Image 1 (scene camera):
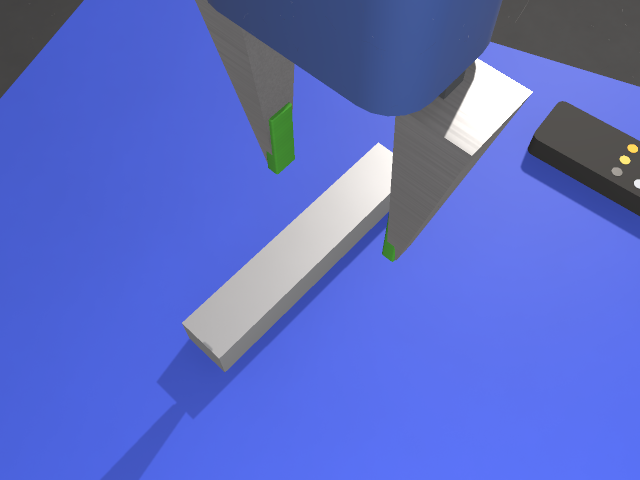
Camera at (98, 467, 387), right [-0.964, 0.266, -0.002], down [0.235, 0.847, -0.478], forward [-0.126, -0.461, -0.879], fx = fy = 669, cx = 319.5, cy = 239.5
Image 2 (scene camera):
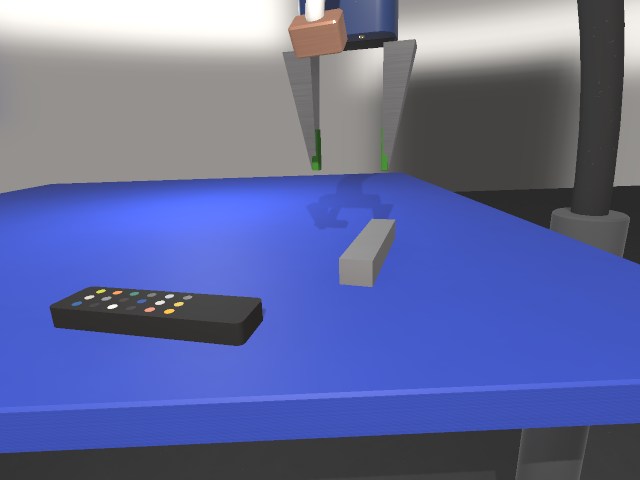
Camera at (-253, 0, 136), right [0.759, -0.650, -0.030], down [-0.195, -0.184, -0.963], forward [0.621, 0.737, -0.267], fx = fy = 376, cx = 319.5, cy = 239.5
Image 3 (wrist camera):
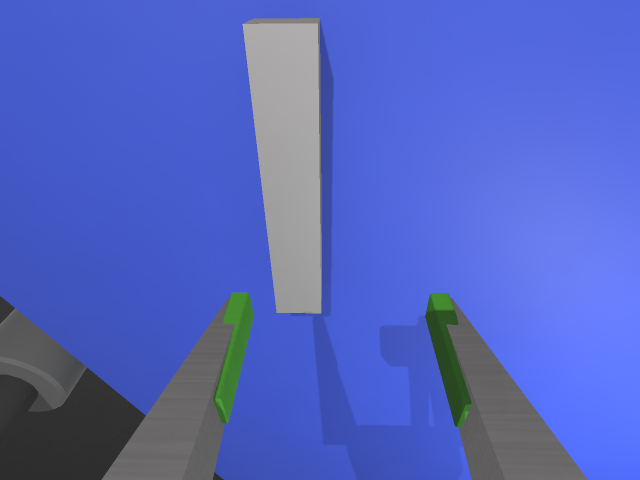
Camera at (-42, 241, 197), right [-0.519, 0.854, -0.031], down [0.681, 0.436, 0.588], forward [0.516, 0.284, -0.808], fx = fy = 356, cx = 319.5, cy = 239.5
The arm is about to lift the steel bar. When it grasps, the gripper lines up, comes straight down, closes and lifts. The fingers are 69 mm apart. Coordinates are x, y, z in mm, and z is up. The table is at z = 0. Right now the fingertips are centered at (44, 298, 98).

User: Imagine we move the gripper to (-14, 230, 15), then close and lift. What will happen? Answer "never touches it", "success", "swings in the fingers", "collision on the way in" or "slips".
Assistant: swings in the fingers

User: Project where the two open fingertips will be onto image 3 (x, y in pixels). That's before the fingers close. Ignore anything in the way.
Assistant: (202, 35) and (356, 30)

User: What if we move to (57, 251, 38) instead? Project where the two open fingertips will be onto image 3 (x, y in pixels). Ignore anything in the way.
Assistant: (181, 198) and (314, 197)

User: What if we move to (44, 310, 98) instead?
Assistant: (279, 316) and (451, 317)

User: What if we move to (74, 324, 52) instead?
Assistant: (285, 293) and (408, 294)

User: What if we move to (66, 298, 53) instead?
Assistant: (250, 266) and (379, 266)

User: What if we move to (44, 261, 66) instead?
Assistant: (189, 218) and (345, 217)

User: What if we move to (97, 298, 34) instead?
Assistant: (235, 279) and (346, 279)

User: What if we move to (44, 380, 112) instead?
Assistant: (417, 398) and (581, 401)
